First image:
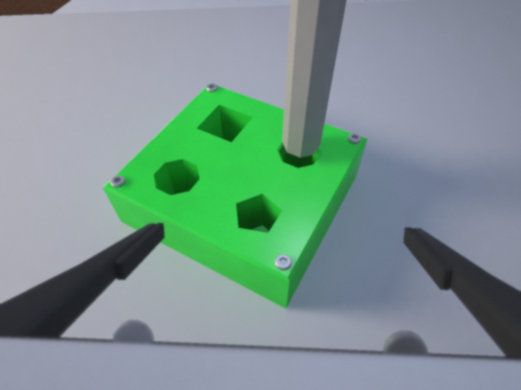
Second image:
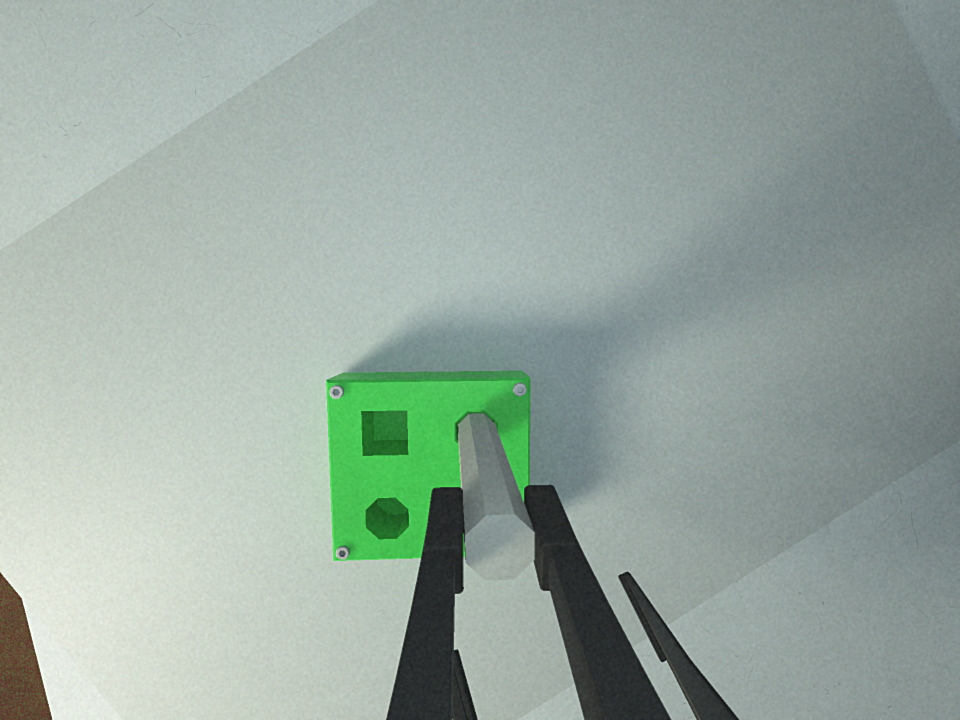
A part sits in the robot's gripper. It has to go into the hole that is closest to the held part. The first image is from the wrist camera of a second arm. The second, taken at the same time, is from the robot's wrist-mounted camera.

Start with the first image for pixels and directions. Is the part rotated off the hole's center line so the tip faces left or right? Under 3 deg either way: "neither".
neither
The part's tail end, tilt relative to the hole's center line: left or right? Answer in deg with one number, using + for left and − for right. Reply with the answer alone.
0
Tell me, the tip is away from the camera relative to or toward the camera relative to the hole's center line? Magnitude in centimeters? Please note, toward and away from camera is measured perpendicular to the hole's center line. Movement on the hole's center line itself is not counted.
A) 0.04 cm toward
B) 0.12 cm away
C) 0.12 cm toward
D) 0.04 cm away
B
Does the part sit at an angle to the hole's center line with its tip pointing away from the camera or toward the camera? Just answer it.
Away
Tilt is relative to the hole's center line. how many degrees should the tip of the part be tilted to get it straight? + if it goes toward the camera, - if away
+3°
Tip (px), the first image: [301, 142]
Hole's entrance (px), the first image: [299, 151]
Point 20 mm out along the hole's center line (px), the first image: [302, 120]
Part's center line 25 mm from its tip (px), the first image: [306, 103]
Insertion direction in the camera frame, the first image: [0.01, 0.60, 0.80]
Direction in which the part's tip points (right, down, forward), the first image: [0.01, 0.56, 0.83]
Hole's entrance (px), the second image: [476, 431]
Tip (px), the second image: [476, 431]
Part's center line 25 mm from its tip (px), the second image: [480, 449]
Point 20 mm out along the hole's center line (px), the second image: [477, 443]
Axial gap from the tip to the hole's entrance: 0.49 cm
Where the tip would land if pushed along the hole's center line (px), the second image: [476, 428]
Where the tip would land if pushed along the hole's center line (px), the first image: [300, 149]
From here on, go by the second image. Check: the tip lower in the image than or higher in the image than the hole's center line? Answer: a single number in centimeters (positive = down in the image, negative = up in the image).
-0.13
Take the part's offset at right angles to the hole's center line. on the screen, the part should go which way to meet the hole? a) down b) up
a
